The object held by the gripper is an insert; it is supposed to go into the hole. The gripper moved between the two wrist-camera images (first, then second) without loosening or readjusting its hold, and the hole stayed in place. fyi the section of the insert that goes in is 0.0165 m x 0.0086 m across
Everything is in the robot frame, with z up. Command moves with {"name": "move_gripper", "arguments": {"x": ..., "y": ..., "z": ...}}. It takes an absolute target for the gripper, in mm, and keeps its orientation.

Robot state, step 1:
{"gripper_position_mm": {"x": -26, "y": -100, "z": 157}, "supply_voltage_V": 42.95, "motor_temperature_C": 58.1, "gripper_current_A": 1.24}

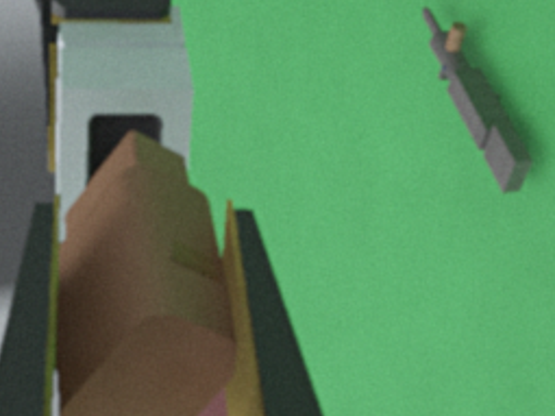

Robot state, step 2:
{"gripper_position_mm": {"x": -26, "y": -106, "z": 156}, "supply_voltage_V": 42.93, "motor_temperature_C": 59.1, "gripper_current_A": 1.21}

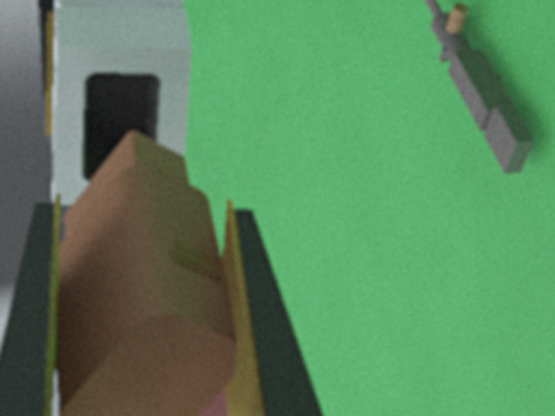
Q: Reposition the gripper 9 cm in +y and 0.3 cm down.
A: {"name": "move_gripper", "arguments": {"x": -26, "y": -16, "z": 153}}
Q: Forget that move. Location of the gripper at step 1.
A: {"x": -26, "y": -100, "z": 157}
